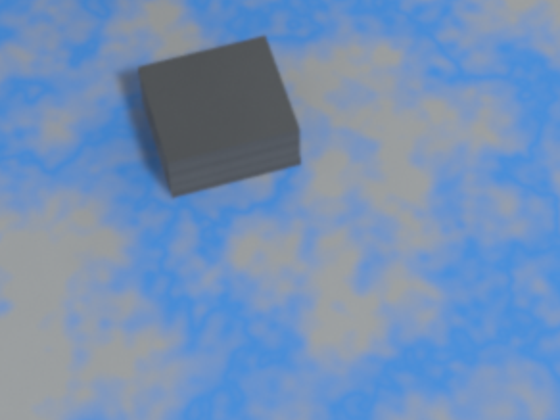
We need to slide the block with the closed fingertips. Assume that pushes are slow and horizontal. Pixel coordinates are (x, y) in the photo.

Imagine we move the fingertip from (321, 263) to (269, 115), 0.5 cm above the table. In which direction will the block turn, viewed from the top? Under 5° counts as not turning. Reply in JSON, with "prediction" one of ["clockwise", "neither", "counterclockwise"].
{"prediction": "counterclockwise"}
